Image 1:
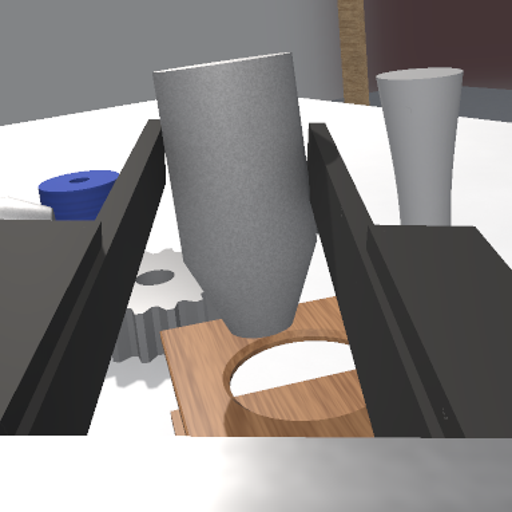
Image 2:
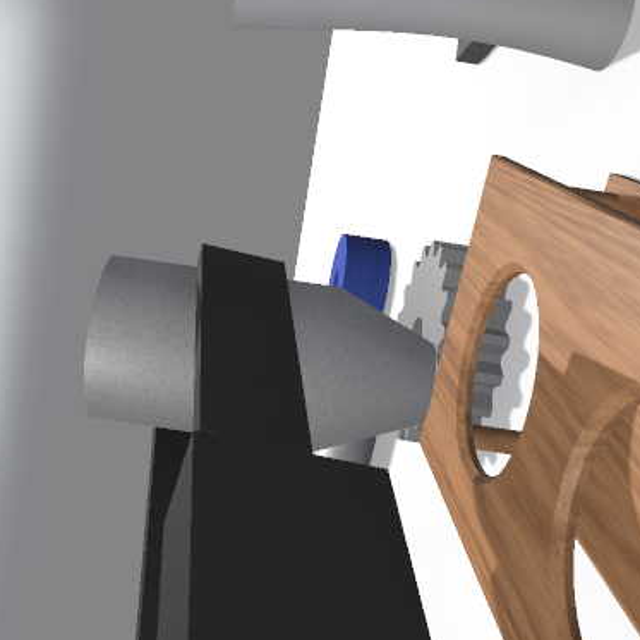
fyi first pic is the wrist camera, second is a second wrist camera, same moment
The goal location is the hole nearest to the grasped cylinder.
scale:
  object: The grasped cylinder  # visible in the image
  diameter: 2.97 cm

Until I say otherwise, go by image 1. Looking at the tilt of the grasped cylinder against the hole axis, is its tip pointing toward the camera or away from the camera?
Toward

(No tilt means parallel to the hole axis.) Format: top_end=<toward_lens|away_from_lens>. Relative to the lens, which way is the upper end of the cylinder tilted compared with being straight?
top_end=away_from_lens

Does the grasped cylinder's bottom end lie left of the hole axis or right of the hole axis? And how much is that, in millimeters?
Left, 9.2 mm

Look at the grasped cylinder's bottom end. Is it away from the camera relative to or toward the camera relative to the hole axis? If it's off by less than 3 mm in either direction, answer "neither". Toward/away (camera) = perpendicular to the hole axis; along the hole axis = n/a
Away

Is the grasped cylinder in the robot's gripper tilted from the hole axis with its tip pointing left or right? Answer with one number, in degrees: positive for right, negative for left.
3
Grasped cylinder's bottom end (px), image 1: (261, 324)
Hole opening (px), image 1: (307, 369)
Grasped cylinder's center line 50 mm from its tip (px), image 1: (228, 102)
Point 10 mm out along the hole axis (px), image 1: (303, 326)
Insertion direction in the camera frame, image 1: [0.09, 0.97, 0.21]
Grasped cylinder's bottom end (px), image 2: (426, 383)
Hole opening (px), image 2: (492, 373)
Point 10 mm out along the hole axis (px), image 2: (433, 363)
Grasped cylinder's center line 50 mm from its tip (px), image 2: (150, 343)
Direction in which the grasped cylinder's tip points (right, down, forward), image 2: [0.99, 0.15, -0.07]
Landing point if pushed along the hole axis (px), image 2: (468, 390)
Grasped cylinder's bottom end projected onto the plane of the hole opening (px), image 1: (264, 355)
